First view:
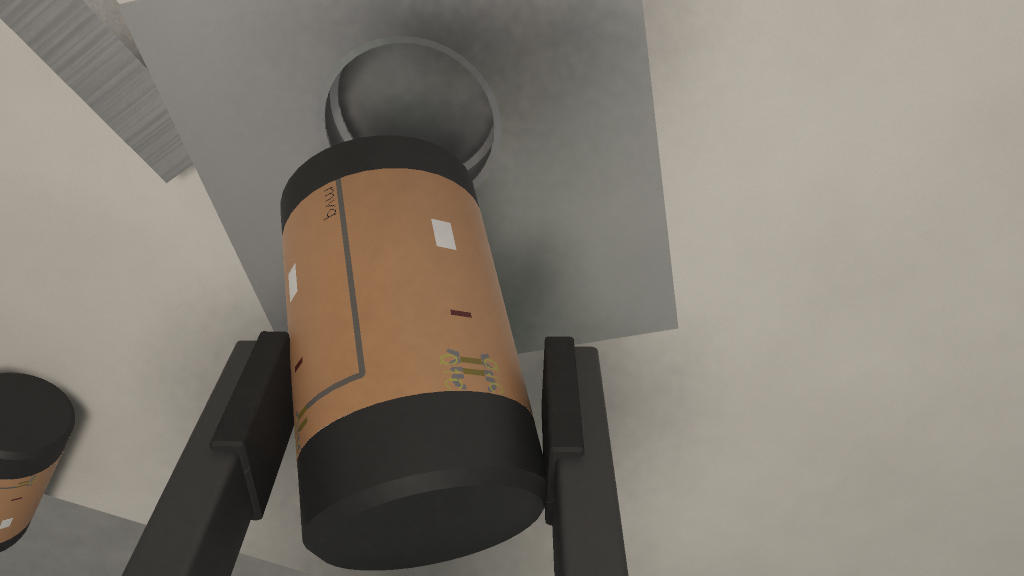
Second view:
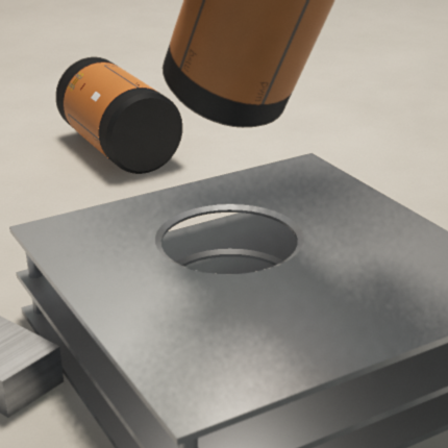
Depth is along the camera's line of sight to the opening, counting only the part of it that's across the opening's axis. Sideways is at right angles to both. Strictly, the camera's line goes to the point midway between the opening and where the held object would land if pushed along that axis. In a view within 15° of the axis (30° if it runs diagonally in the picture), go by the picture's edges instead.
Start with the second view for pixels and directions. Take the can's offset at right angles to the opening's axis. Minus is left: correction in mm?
2 mm
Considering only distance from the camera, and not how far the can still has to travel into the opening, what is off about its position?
It is too far from the camera
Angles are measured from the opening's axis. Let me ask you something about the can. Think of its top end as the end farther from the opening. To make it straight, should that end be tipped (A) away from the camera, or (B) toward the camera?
A
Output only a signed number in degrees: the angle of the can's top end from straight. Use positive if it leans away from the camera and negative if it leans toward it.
-17
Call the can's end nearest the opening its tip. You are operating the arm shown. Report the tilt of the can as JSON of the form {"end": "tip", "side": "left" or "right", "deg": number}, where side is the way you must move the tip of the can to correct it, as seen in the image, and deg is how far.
{"end": "tip", "side": "right", "deg": 19}
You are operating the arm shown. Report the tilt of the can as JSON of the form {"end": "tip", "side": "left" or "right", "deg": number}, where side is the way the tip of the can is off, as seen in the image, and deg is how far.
{"end": "tip", "side": "left", "deg": 19}
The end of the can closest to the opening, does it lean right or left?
It leans left.
